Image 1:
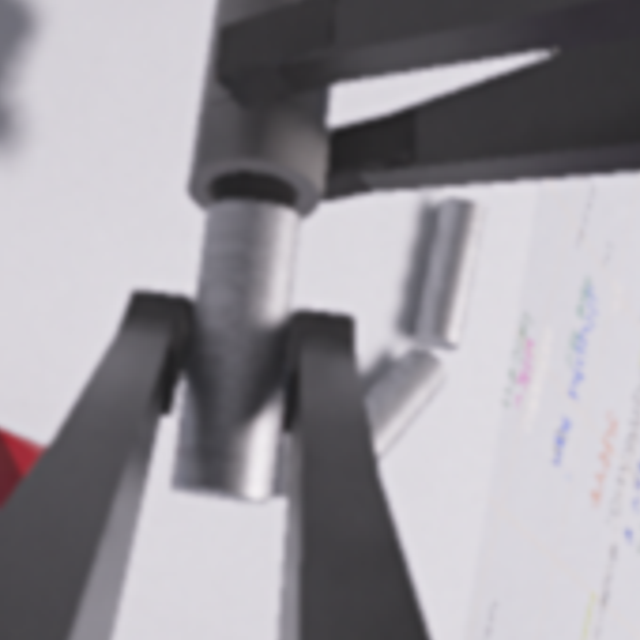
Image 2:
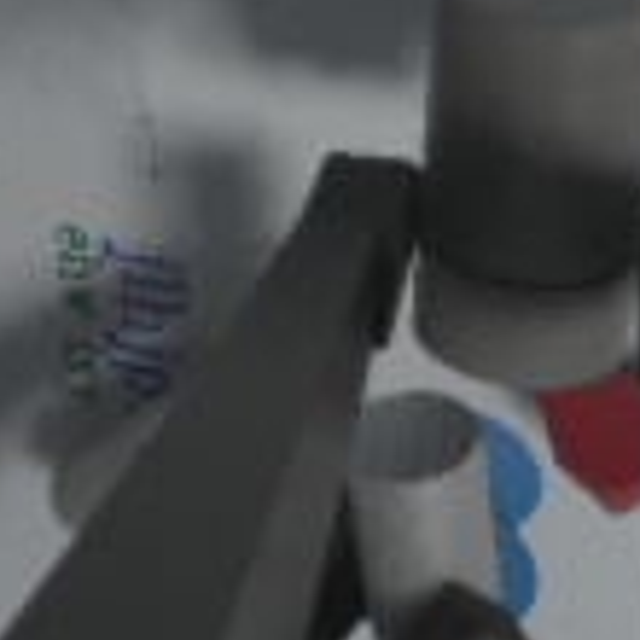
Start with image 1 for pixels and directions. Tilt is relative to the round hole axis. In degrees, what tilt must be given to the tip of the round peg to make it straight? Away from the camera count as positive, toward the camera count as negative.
+10°
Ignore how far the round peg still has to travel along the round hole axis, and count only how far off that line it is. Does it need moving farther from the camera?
Yes.
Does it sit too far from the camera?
No.
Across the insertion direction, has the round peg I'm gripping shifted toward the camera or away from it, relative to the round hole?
It has shifted toward the camera.
